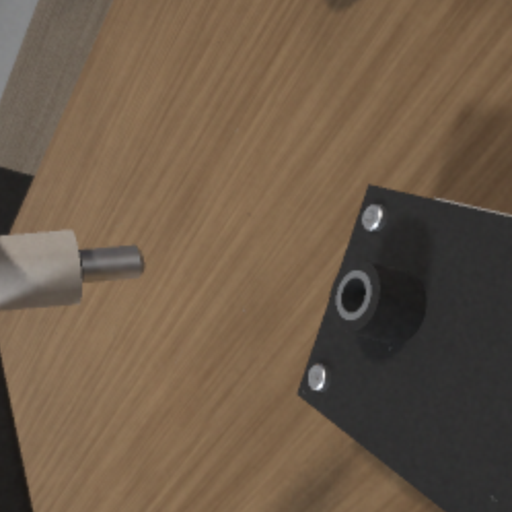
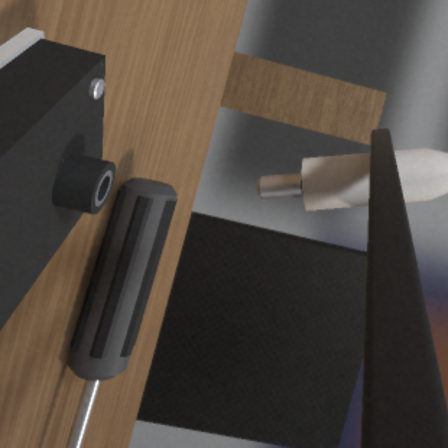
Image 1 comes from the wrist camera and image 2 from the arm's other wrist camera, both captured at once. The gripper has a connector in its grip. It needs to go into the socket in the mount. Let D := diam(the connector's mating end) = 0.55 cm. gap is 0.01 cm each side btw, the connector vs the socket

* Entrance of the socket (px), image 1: (353, 295)
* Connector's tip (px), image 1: (141, 261)
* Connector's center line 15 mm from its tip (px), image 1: (50, 268)
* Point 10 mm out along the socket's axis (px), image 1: (296, 279)
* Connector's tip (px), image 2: (259, 188)
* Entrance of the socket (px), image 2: (103, 188)
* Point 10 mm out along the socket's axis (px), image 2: (149, 198)
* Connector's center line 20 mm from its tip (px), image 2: (344, 181)
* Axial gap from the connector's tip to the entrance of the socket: 33 mm
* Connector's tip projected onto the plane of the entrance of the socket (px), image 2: (117, 154)
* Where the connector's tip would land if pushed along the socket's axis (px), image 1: (321, 310)

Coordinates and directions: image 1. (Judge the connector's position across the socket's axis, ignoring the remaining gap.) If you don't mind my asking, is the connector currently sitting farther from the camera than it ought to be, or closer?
farther

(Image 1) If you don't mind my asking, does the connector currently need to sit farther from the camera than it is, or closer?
closer

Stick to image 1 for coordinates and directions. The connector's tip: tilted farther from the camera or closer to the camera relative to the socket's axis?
Closer

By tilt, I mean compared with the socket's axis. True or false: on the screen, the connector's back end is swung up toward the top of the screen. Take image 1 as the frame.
False

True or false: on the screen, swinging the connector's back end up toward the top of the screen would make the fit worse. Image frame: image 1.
False

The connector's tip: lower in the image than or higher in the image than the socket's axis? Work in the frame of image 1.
Lower

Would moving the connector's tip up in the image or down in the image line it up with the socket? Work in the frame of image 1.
Up

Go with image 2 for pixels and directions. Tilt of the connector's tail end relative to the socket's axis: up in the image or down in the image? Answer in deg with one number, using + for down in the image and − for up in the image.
-18
